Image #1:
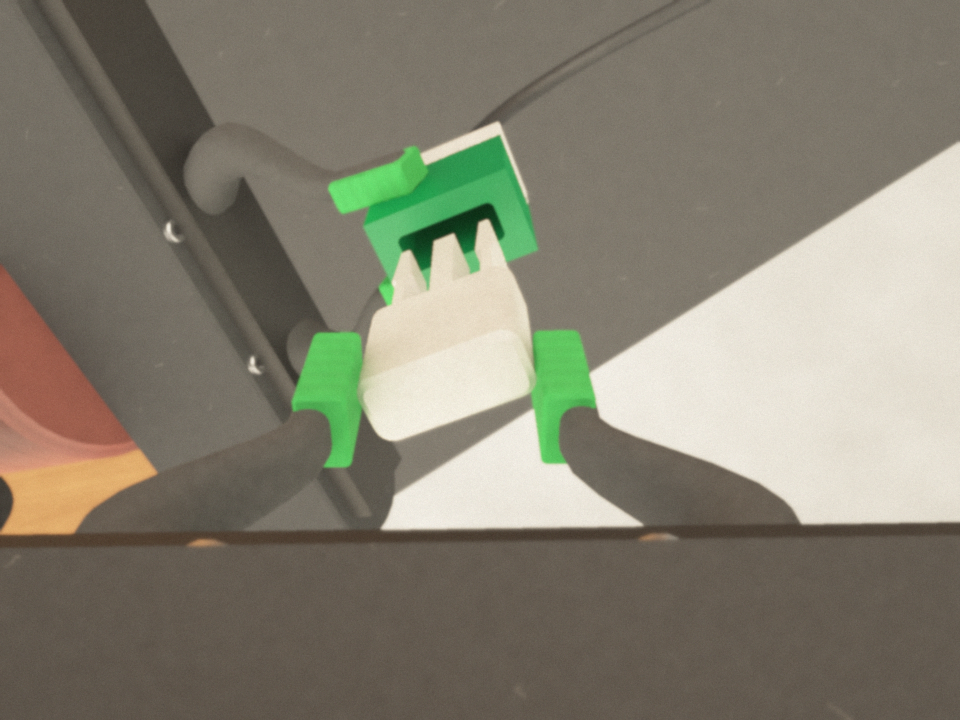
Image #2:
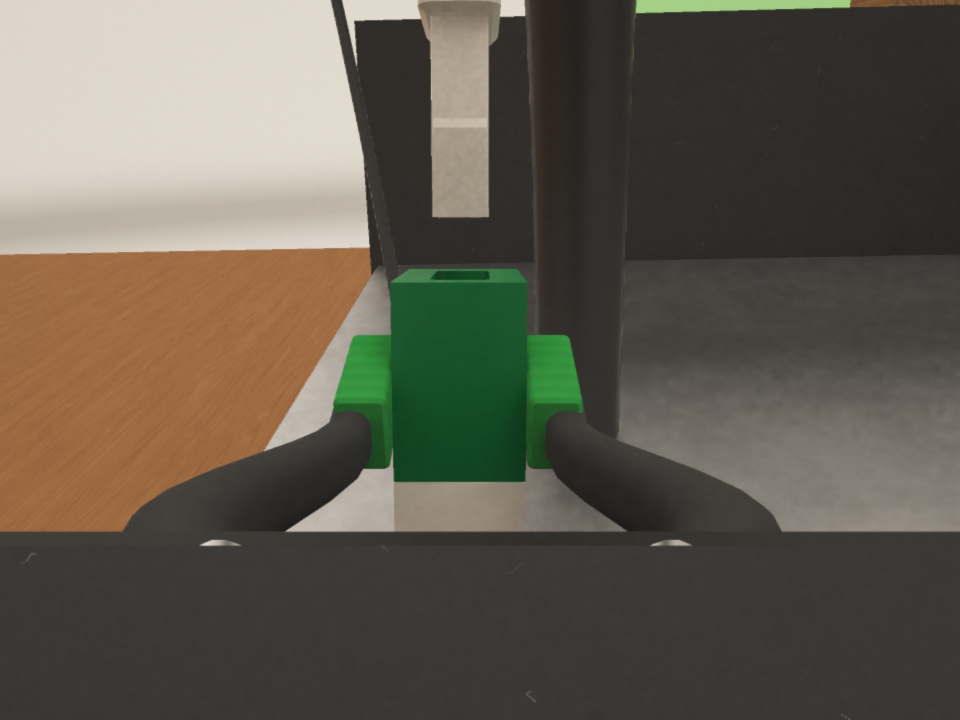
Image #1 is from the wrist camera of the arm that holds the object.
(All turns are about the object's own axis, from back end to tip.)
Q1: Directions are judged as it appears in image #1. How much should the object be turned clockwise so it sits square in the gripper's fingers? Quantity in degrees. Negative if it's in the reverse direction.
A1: +22
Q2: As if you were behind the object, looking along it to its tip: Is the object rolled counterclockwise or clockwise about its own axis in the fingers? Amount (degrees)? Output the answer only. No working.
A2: Counterclockwise, 22°
